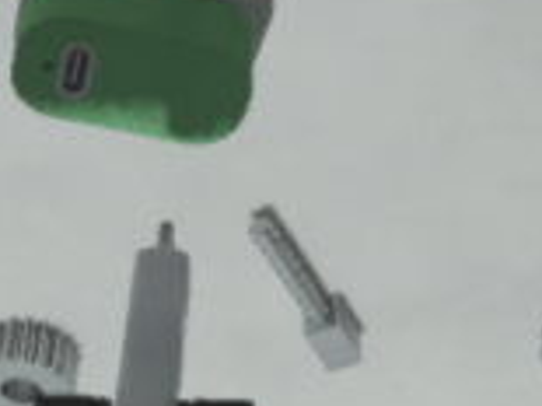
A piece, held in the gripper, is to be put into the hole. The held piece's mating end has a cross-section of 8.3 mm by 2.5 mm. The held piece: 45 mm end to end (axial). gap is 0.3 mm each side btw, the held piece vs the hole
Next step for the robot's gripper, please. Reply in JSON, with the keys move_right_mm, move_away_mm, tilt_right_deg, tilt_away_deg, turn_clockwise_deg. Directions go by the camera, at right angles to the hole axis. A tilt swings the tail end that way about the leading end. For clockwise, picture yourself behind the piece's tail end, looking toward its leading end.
{"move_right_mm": -17.3, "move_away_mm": -13.8, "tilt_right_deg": 2, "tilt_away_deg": 0, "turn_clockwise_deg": 14}
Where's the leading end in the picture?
(167, 239)
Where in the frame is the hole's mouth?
(75, 71)
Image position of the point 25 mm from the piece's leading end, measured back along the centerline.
(152, 367)
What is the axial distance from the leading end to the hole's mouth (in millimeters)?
22.0 mm
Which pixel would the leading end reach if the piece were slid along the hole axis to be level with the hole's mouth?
(173, 147)
